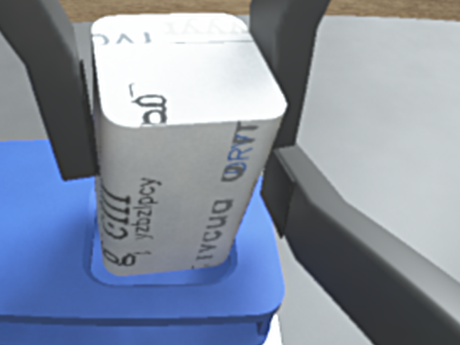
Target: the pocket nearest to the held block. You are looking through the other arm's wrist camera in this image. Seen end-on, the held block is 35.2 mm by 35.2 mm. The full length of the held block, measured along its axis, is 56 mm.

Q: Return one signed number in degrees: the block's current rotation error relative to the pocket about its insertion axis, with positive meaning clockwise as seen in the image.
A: -9

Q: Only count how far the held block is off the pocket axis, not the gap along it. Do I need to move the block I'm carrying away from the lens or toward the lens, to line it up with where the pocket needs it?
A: I need to move it away from the lens.

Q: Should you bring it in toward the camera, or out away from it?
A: Out away from it

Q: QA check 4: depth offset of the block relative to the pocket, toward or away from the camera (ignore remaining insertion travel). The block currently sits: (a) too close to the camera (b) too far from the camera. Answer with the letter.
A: a

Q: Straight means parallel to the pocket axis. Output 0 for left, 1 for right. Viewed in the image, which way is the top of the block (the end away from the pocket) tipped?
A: 1

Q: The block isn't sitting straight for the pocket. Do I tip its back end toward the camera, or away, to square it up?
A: Away

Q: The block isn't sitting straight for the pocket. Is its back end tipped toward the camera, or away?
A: Toward
